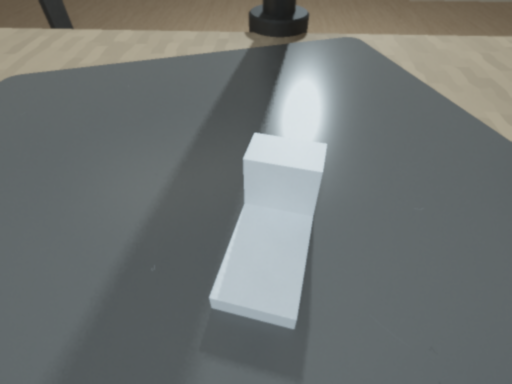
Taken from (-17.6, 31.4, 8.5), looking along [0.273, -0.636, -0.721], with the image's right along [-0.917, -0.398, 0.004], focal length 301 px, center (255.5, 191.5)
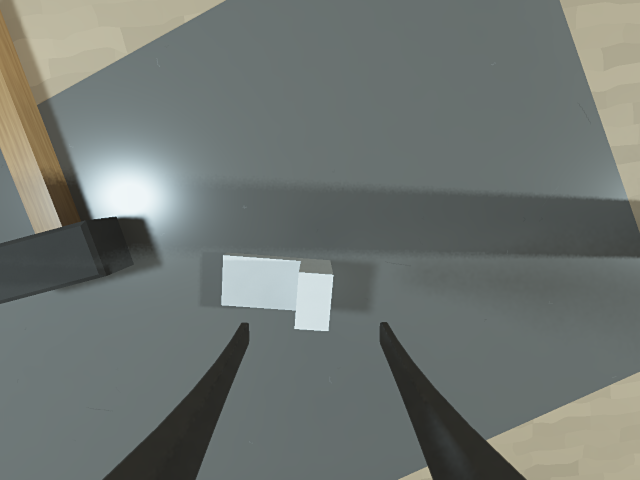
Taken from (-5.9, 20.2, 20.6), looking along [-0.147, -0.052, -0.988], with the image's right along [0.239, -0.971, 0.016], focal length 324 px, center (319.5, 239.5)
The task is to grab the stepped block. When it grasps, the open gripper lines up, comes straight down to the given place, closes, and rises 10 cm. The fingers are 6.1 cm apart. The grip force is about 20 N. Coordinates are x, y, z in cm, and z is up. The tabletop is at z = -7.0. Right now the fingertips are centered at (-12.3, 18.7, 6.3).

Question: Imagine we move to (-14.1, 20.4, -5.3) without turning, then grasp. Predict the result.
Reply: A finger hits the stepped block on the way in.
